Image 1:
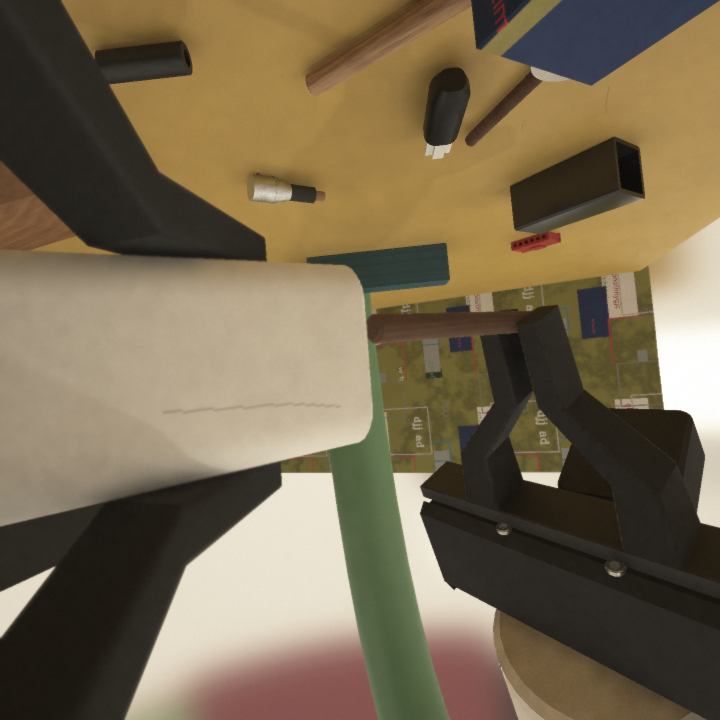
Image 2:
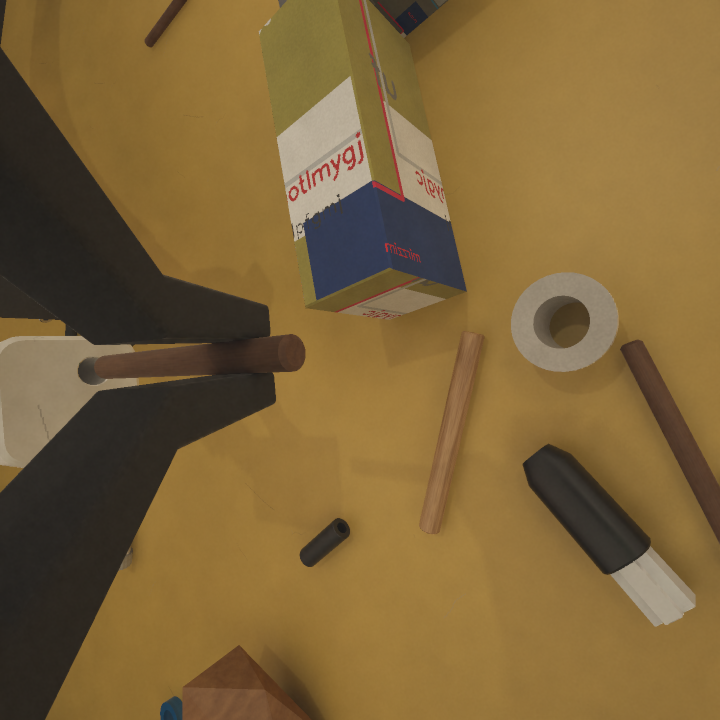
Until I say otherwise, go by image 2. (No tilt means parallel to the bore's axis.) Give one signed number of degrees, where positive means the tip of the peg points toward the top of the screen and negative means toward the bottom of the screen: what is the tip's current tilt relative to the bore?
3.7
